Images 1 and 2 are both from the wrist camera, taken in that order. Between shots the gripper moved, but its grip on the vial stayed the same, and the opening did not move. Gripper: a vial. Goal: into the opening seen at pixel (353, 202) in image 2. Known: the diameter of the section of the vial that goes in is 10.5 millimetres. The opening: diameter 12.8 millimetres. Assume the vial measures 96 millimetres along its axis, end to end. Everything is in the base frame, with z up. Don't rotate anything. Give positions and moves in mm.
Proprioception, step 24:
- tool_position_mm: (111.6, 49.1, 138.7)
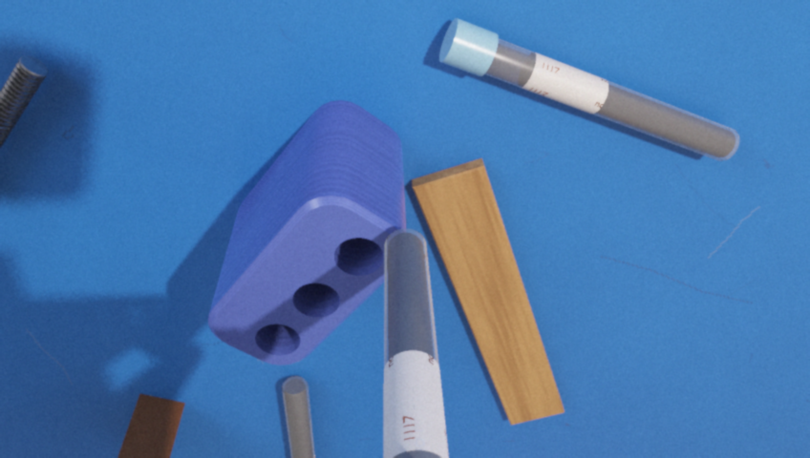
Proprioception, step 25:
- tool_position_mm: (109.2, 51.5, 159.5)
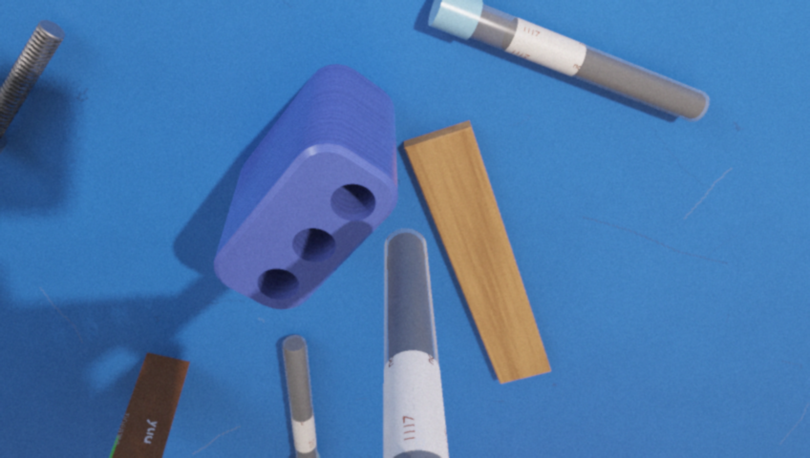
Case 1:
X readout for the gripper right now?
109.2 mm

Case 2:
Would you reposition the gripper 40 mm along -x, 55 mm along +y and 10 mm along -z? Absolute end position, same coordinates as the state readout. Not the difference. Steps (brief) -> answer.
Now at (109.2, 51.5, 159.5)
Move by (-40.0, 55.0, -10.0)
x: 109.2 - 40.0 = 69.2
y: 51.5 + 55.0 = 106.5
z: 159.5 - 10.0 = 149.5
So: (69.2, 106.5, 149.5)
